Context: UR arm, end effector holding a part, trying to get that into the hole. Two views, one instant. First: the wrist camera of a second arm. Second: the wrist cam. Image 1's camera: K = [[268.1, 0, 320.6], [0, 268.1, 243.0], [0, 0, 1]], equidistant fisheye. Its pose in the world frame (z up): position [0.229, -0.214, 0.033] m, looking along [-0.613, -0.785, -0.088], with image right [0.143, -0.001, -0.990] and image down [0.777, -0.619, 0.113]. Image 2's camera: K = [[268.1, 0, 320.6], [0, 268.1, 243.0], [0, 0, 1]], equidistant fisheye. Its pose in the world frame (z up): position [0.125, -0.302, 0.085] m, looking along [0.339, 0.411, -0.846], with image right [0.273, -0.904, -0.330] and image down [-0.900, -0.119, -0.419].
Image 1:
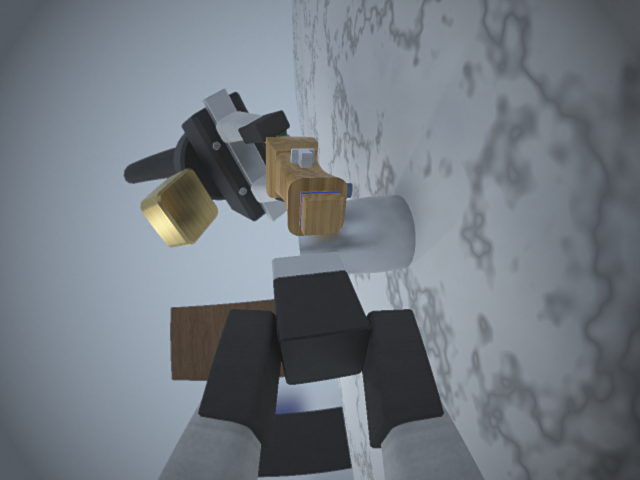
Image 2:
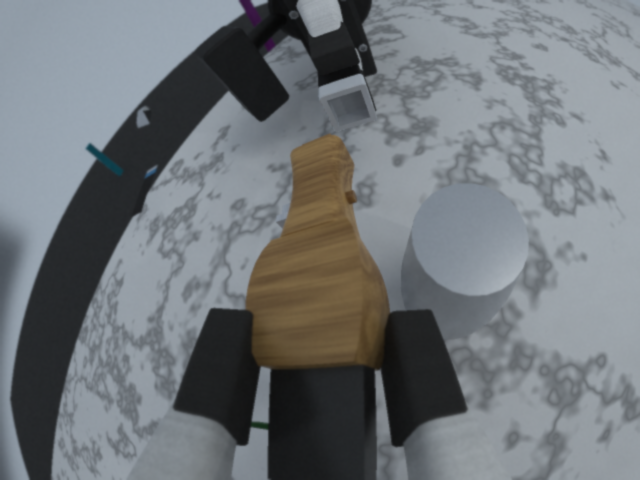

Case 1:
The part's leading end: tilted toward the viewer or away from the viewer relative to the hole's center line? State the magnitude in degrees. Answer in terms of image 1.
away, 1°
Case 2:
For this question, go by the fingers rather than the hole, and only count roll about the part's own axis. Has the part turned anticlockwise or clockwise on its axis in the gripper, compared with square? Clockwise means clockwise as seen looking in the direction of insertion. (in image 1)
anticlockwise
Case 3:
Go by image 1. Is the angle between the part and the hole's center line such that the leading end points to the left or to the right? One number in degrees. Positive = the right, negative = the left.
4
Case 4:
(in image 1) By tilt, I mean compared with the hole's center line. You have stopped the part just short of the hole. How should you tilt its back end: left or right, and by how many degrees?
Right, 4°
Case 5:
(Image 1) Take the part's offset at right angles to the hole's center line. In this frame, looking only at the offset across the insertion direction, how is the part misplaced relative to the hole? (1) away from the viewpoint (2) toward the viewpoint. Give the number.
2
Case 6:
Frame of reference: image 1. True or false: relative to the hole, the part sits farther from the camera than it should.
False
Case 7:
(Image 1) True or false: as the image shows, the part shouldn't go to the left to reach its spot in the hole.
False
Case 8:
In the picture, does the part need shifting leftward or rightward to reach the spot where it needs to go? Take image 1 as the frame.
It needs shifting leftward.
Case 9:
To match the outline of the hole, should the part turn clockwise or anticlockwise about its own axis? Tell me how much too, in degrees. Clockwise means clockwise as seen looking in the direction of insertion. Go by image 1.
clockwise, 4°
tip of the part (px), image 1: (324, 217)
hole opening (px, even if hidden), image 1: (306, 280)
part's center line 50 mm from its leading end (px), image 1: (291, 167)
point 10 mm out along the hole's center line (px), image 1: (301, 258)
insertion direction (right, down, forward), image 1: [0.19, 0.52, -0.83]
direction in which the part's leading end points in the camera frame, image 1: [0.27, 0.51, -0.82]
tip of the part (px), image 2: (322, 149)
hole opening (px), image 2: (349, 108)
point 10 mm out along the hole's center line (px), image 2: (352, 125)
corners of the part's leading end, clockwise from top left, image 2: (303, 144), (329, 133), (341, 154), (316, 164)
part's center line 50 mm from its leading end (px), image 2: (322, 289)
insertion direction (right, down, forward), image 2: [-0.03, -0.86, 0.50]
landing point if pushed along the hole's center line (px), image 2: (322, 133)
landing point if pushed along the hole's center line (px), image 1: (332, 235)
